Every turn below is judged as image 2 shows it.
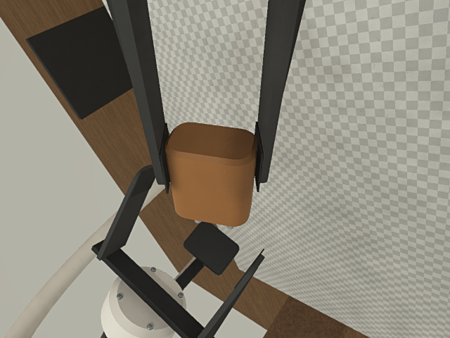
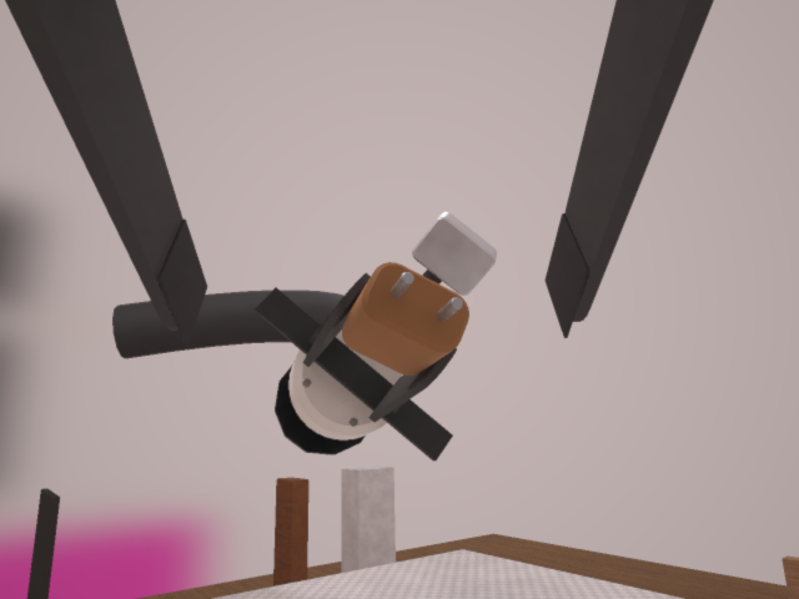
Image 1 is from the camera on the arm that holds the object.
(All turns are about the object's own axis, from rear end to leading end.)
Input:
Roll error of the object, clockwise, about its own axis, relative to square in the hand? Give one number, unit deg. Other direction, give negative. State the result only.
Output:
-14
